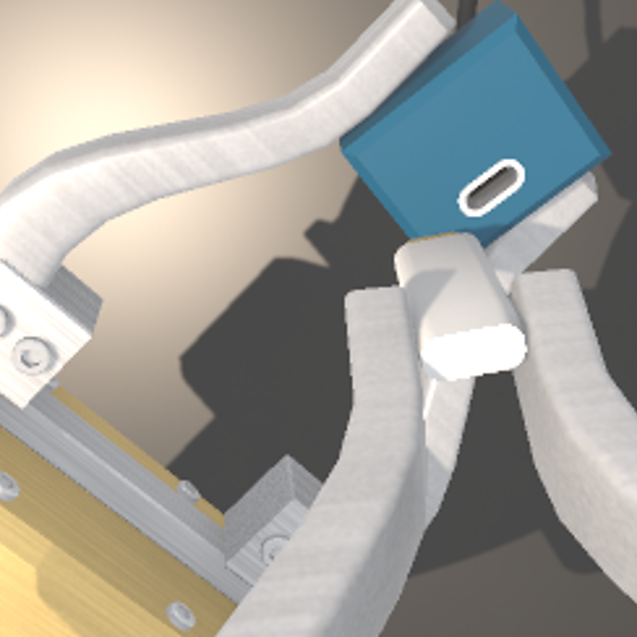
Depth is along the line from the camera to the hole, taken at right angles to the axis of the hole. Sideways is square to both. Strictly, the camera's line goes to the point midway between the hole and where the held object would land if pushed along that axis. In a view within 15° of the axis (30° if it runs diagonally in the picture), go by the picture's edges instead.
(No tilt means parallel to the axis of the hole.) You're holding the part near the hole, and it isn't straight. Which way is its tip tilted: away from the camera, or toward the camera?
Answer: away

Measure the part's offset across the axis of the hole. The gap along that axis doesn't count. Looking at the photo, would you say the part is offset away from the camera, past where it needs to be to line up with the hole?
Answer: Yes

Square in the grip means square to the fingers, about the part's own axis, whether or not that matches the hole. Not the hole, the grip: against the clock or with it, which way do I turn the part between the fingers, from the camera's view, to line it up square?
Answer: with

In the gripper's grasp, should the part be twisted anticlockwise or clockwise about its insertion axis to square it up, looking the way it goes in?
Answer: Clockwise

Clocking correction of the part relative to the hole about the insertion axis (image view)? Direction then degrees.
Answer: CCW 27 deg

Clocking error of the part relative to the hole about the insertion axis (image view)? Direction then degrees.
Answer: CW 27 deg

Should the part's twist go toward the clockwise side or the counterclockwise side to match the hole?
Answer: counterclockwise

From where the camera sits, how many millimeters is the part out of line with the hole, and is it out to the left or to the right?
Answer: 11.0 mm, to the left
